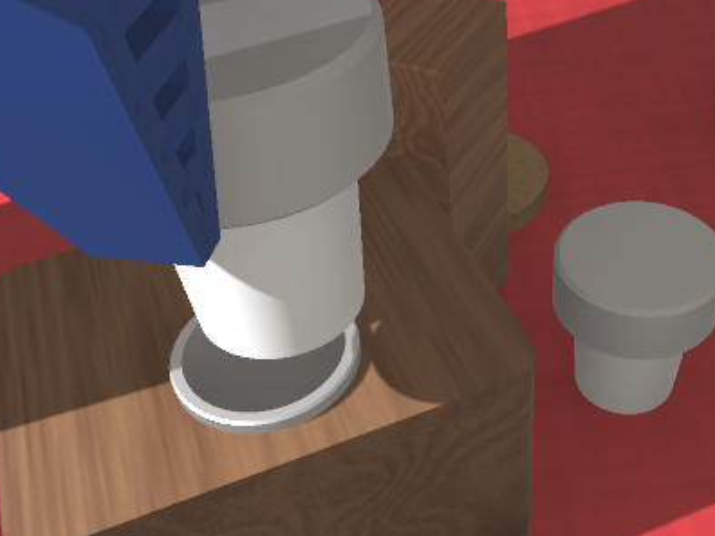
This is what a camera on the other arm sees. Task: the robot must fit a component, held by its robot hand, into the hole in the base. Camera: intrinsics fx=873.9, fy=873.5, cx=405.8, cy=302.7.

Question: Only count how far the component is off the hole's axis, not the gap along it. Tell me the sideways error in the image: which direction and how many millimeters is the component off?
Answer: Right, 4.1 mm

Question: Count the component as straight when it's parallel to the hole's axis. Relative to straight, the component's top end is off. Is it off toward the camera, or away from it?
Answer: away

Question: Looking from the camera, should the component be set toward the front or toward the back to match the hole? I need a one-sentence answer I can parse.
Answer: It should be set toward the back.

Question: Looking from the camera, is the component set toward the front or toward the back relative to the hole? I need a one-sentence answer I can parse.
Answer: It is set toward the front.

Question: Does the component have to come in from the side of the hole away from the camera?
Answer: No
